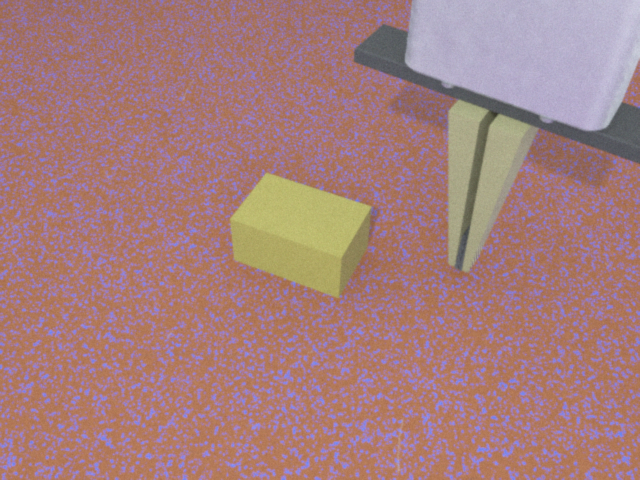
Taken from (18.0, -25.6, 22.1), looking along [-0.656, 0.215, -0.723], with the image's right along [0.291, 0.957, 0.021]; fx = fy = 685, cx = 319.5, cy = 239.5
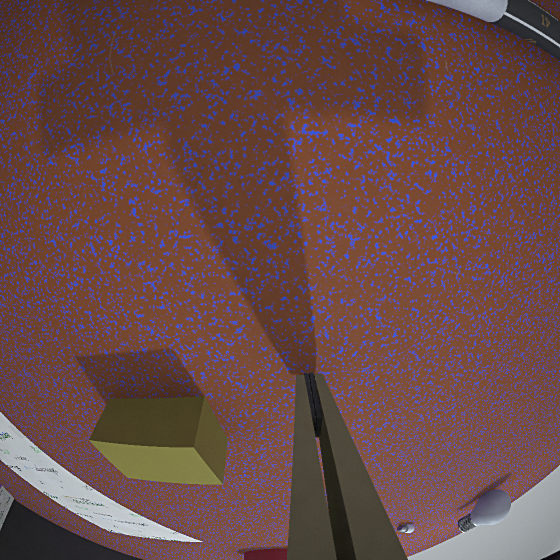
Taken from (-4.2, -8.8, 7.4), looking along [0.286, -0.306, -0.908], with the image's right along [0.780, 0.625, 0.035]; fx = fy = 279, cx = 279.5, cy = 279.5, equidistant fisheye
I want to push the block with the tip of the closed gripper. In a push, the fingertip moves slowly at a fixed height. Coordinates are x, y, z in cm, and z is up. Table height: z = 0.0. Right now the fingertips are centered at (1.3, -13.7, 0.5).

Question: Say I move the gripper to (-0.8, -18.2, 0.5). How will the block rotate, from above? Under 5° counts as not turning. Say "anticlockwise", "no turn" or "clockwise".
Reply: no turn

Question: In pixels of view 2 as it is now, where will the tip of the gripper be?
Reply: (195, 418)

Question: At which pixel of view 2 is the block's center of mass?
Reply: (161, 442)
